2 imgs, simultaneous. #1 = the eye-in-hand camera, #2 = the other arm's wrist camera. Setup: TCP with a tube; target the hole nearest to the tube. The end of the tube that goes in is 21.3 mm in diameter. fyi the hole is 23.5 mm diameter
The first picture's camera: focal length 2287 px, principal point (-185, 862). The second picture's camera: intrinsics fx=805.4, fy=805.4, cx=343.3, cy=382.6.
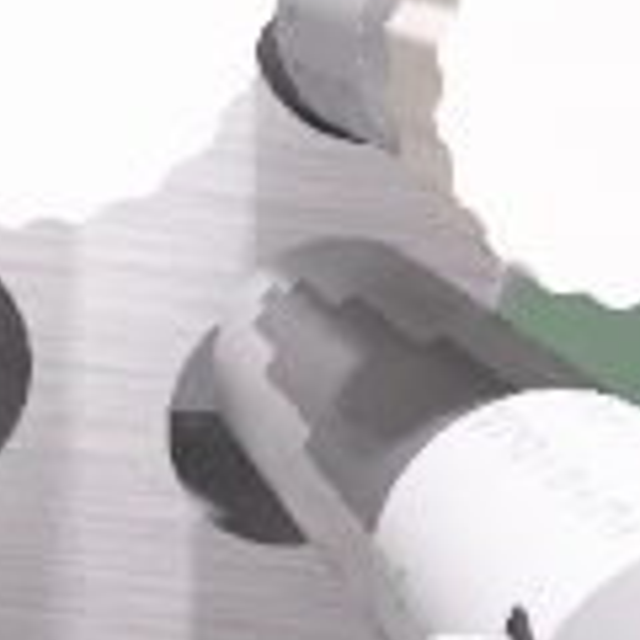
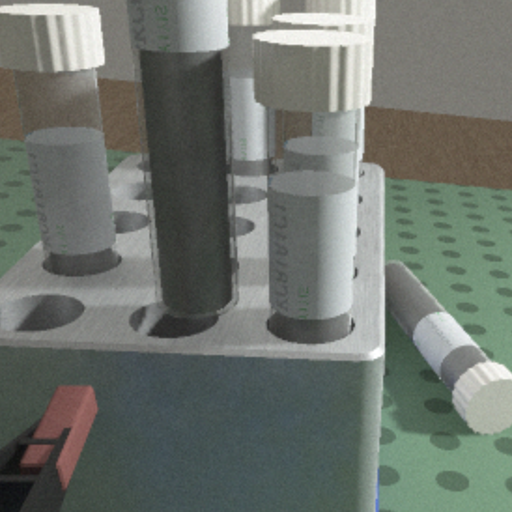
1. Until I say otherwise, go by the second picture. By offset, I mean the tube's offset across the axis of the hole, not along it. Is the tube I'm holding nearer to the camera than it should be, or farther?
It's nearer than it should be.
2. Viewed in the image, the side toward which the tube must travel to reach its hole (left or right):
Left
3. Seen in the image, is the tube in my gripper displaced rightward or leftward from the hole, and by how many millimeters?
Rightward, 6.5 mm
